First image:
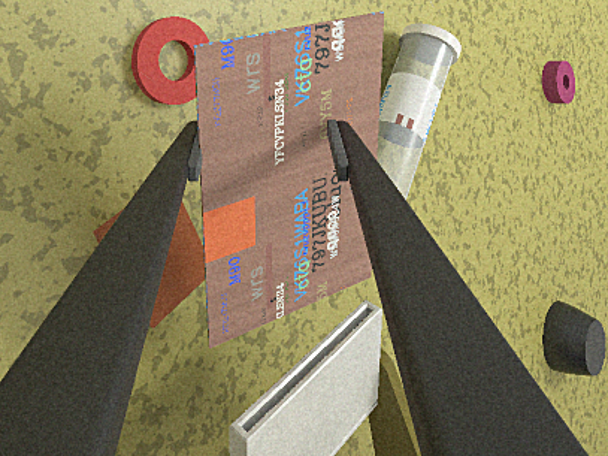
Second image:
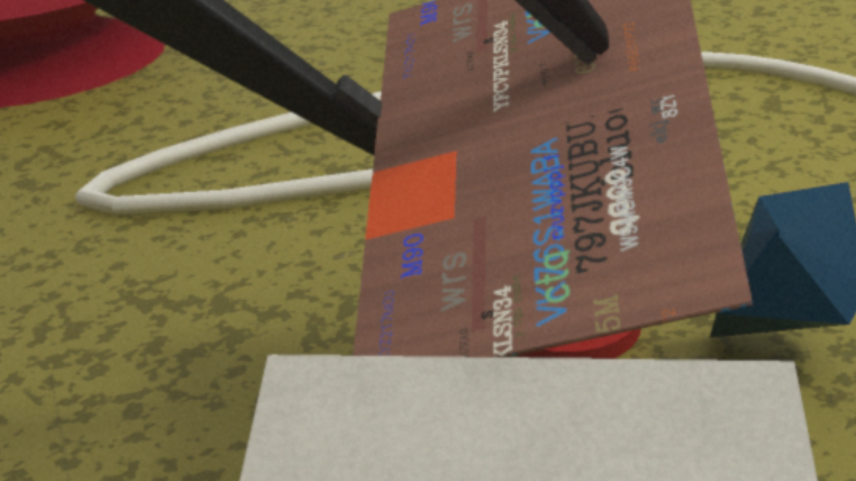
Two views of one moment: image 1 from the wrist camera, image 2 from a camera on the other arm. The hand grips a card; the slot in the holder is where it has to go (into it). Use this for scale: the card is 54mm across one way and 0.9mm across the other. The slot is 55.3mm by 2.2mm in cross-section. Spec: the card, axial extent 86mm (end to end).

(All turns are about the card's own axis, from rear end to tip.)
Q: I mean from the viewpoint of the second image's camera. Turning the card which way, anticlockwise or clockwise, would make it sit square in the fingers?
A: anticlockwise
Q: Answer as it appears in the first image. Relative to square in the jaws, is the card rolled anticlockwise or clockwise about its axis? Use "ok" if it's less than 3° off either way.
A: anticlockwise
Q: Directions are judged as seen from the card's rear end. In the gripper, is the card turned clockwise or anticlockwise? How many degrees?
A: anticlockwise, 28°
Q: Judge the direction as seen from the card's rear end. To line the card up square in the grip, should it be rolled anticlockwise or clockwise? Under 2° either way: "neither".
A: clockwise
